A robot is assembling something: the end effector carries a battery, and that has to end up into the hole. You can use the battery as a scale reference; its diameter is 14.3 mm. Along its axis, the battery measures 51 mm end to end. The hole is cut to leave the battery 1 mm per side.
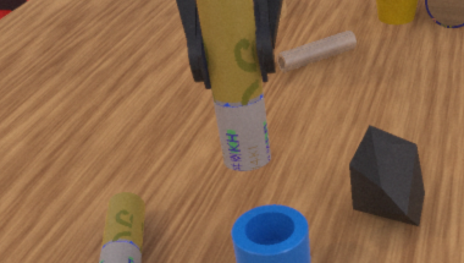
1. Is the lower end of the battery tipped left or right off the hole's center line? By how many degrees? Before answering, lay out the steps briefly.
Lower end at (247, 160)
30 mm back along its center line: (233, 63)
If it were straight, that would be at (234, 68)
The difference has a component of 0.2 px left
At about 3.7 px/mm, that's 0.2 / 3.7 = 0.1 mm
Its rear end leans asin(0.1 / 30) = 0° that way
=> 0°
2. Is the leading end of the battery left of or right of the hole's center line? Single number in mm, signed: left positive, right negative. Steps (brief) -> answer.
Lower end at (247, 160), hole at (269, 227)
Gap along the axis ≈ 24.1 mm
Pushed straight in, it lands at (256, 221)
Its miss has a component of 12.4 px left
Scale that way ≈ 3.09 px/mm
Offset = 12.4 / 3.09 = 4.0 mm
=> +4.0
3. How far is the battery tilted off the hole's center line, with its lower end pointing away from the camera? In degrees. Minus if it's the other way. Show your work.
Lower end at (247, 160)
30 mm back along its center line: (233, 63)
If it were straight, that would be at (234, 68)
The difference has a component of 5.4 px away from the camera
At about 1.65 px/mm, that's 5.4 / 1.65 = 3.3 mm
Its rear end leans asin(3.3 / 30) = 6° that way, so its lower end points towards the camera
=> -6
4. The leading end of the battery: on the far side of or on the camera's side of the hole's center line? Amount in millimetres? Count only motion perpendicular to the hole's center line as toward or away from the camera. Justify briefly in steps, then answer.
Lower end at (247, 160), hole at (269, 227)
Gap along the axis ≈ 24.1 mm
Pushed straight in, it lands at (256, 221)
Its miss has a component of 8.4 px away from the camera
Scale that way ≈ 1.98 px/mm
Offset = 8.4 / 1.98 = 4.2 mm
=> Far side, 4.2 mm
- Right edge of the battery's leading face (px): (271, 157)
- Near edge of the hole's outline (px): (272, 244)
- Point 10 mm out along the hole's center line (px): (266, 203)
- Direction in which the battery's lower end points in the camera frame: [0.07, 0.82, 0.57]
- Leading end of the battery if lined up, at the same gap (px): (262, 166)
